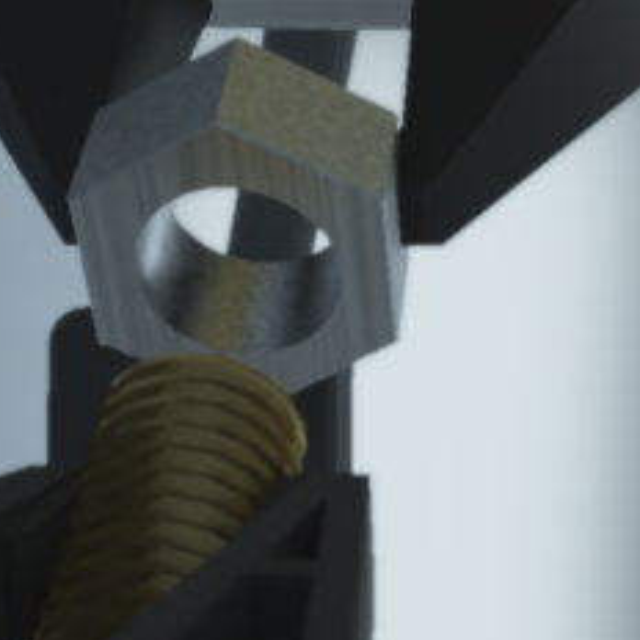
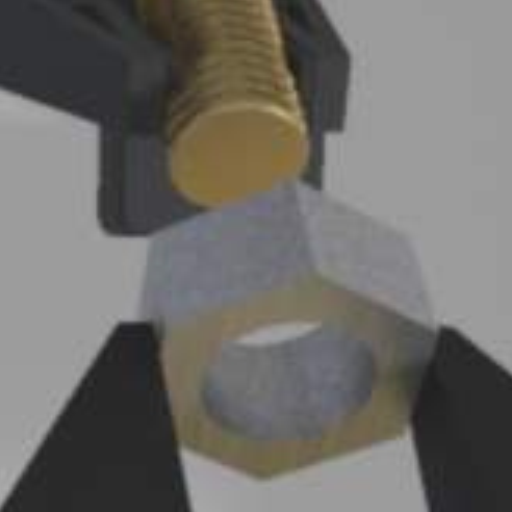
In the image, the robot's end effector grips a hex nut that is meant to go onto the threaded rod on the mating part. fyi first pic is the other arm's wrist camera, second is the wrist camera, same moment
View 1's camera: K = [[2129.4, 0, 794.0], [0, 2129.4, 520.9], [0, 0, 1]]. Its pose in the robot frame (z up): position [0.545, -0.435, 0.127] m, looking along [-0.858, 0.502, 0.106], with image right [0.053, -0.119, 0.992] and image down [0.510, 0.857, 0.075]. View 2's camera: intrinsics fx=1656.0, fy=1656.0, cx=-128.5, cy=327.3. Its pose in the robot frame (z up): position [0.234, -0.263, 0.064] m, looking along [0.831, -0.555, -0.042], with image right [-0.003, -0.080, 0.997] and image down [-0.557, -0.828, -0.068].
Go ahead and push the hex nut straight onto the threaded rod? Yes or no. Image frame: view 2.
Yes. It's lined up and straight, so guide it straight on.
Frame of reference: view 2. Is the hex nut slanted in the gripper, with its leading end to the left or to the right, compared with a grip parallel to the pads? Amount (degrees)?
0°
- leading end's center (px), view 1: [238, 273]
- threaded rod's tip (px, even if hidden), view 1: [204, 427]
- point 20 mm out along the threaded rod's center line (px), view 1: [238, 276]
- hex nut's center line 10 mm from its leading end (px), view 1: [253, 207]
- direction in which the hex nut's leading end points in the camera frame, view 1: [0.06, 0.67, -0.74]
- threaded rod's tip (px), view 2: [239, 160]
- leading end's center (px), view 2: [266, 287]
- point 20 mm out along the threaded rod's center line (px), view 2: [266, 285]
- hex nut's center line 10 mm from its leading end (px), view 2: [282, 357]
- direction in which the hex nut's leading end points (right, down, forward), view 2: [0.02, -0.71, 0.70]
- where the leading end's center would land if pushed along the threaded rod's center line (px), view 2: [239, 160]
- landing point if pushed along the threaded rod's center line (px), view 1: [204, 427]
